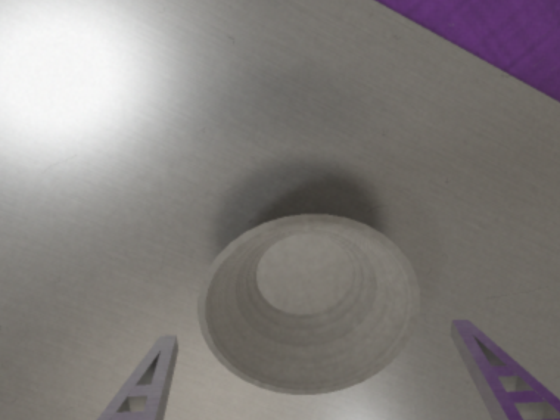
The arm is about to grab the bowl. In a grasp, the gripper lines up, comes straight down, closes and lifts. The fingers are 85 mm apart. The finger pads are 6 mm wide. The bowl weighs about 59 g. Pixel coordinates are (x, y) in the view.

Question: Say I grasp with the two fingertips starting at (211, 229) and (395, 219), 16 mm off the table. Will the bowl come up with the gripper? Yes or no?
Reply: No
